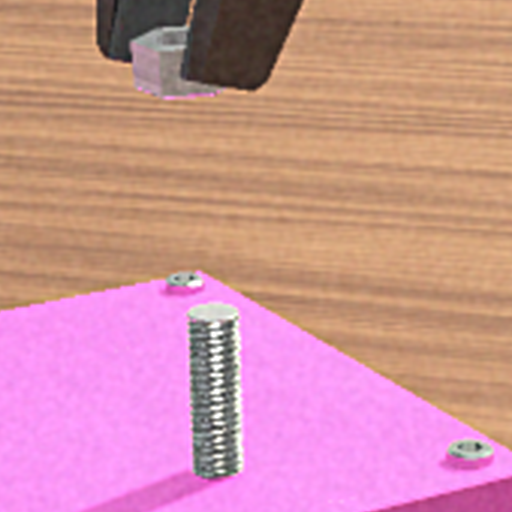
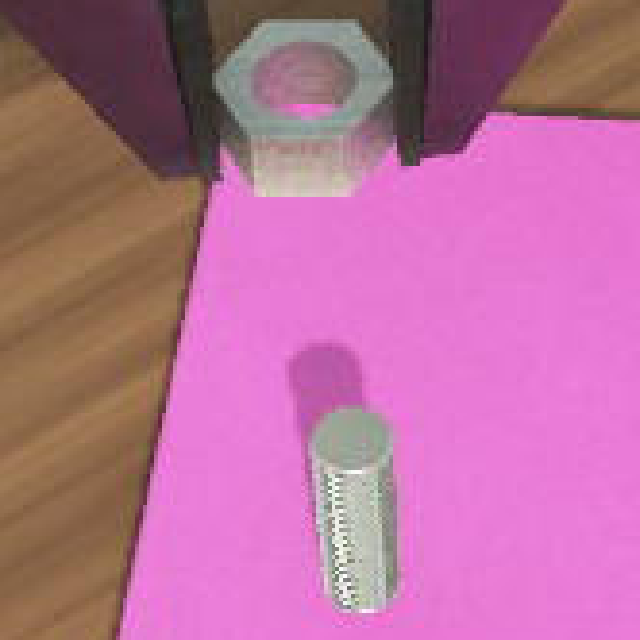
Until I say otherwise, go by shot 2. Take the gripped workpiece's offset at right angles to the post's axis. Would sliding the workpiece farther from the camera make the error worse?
Yes

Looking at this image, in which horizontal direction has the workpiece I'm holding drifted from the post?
To the left.

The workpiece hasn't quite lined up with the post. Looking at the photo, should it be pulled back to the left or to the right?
It should be pulled back to the right.

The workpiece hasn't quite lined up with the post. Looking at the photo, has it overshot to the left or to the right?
It has overshot to the left.
